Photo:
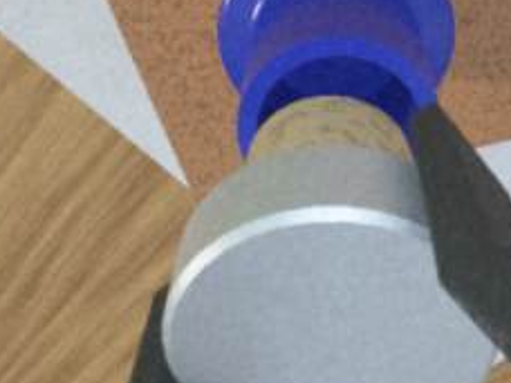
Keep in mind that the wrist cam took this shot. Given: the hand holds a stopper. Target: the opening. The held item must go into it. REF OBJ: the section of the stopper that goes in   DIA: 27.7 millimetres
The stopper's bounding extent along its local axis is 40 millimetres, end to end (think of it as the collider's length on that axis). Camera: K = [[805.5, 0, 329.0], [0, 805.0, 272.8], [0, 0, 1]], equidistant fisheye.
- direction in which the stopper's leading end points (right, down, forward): [0.00, -0.62, 0.78]
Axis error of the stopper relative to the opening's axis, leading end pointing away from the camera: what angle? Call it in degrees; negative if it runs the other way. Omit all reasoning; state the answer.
0
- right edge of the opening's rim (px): (422, 131)
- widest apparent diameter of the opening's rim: 165 px
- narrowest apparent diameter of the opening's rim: 144 px
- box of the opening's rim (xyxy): [256, 56, 422, 200]
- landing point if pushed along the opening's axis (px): (329, 127)
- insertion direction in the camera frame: [0.00, -0.62, 0.78]
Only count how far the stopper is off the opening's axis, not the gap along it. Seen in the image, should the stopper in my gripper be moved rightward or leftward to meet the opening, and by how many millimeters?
Rightward, 1.7 mm
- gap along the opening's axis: 14.2 mm
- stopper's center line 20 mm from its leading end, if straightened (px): (330, 249)
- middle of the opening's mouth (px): (339, 132)
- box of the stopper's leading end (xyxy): [247, 96, 412, 237]
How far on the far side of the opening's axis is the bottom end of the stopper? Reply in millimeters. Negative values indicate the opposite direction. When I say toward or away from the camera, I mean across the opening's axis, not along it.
-1.0
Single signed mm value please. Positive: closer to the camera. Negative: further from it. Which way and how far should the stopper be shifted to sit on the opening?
-1.0
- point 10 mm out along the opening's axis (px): (340, 162)
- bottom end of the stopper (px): (329, 170)
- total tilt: 0 deg
